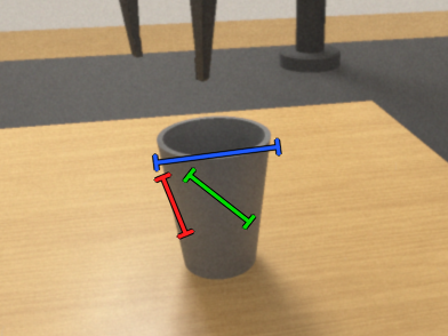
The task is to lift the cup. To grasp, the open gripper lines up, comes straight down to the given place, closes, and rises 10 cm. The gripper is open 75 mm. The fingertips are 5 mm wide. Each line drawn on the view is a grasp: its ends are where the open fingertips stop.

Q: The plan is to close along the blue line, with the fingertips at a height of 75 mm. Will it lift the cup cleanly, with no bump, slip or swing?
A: Yes.
